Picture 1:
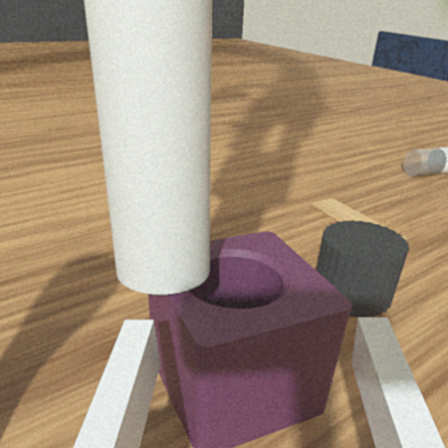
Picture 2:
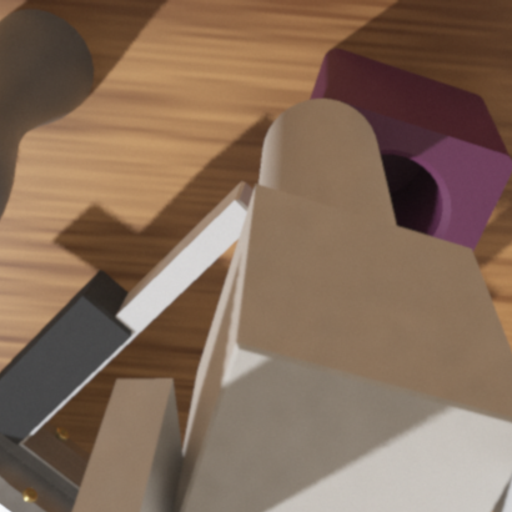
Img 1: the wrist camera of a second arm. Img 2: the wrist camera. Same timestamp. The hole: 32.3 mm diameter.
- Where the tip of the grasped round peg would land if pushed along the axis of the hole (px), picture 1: (163, 272)
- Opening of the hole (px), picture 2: (383, 213)

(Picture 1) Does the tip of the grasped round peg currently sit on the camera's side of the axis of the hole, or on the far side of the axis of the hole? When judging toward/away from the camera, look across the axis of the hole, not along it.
Far side
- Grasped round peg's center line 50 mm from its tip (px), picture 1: (155, 107)
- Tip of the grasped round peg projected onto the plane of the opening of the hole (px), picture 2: (320, 154)
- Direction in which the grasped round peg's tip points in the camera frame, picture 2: [0.00, -0.51, 0.86]
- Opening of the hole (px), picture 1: (236, 276)
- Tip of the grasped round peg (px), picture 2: (320, 156)
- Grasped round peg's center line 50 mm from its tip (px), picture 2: (324, 235)

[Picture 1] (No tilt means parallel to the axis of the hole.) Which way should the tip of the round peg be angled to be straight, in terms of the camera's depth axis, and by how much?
Away from the camera, 3°

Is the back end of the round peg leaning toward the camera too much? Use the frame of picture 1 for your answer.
No
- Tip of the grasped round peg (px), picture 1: (163, 269)
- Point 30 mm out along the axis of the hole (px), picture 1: (241, 190)
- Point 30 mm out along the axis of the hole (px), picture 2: (390, 267)

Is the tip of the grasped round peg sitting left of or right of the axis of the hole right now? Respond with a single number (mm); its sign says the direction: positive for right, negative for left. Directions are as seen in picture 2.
-16

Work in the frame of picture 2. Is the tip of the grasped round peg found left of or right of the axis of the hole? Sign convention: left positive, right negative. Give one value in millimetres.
16
